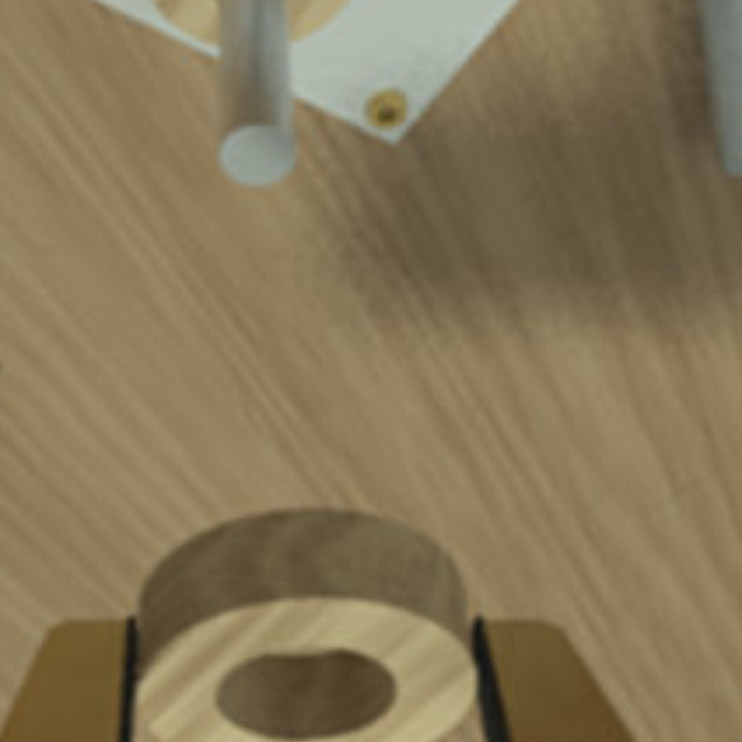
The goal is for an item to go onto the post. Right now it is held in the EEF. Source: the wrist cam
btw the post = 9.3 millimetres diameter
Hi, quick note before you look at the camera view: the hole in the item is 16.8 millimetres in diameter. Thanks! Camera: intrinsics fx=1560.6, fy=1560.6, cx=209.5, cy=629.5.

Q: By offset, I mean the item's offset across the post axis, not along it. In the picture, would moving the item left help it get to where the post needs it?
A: Yes
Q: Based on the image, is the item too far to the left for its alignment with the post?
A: No
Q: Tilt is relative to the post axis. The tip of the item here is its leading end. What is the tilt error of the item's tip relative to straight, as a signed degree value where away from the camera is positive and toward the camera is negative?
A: +2°
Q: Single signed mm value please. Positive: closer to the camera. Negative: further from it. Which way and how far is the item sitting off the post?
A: 5
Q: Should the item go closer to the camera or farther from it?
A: Farther
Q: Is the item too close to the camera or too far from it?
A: Too close
